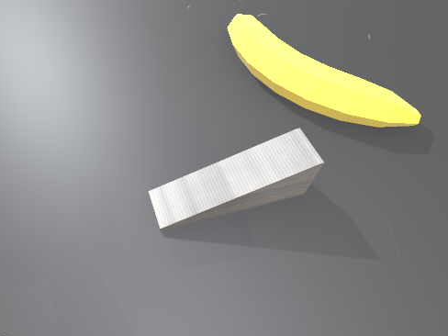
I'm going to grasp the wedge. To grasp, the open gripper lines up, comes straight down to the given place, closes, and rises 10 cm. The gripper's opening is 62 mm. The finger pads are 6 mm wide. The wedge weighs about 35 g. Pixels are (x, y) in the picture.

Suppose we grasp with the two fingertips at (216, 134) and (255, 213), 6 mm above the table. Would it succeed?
Yes
